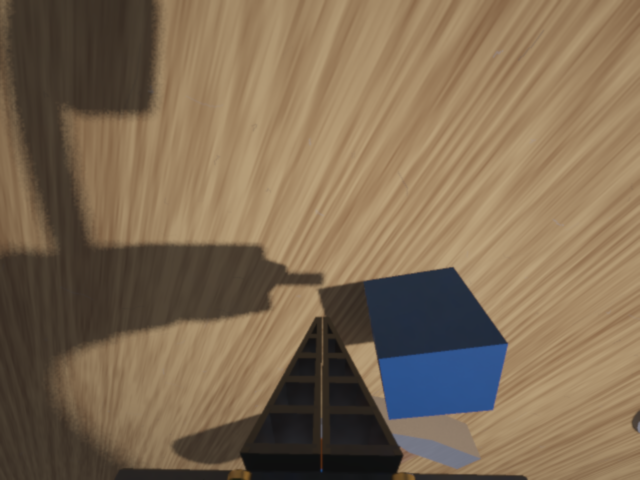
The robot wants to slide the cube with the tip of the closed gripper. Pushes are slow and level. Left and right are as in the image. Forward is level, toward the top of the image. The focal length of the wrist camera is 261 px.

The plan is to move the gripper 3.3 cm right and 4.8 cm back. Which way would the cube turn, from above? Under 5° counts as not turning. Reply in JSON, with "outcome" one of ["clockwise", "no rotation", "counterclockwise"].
{"outcome": "counterclockwise"}

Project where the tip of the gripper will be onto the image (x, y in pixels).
[385, 387]
